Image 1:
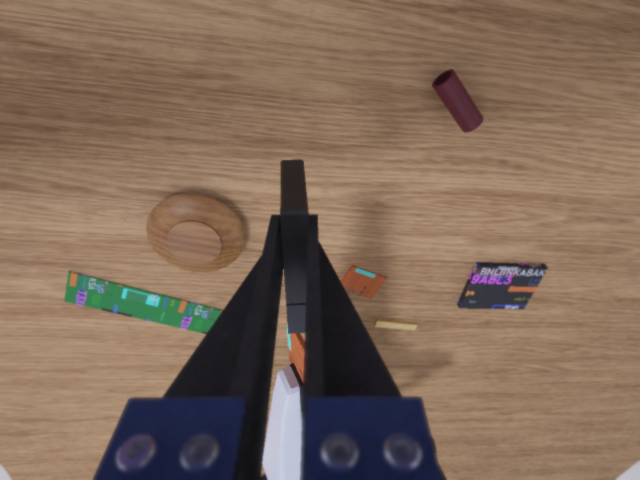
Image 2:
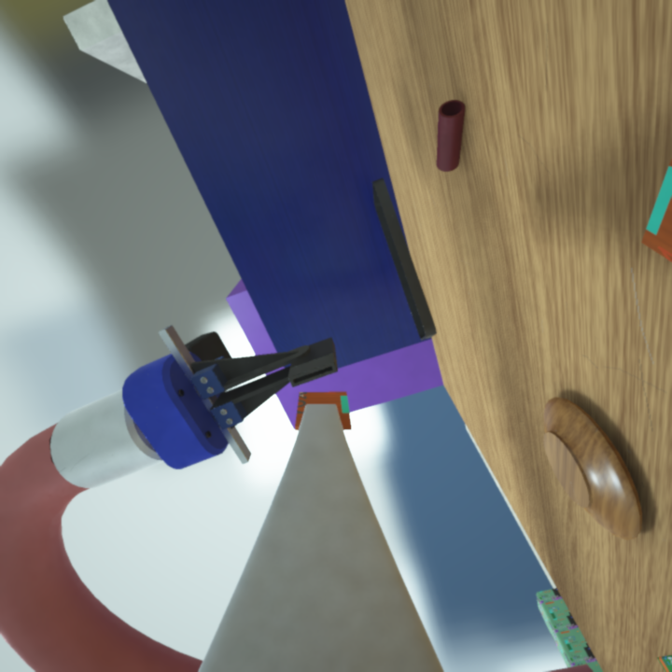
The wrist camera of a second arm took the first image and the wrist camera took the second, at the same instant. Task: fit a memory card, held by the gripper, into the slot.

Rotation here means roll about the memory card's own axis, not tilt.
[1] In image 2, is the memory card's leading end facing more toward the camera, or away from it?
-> away
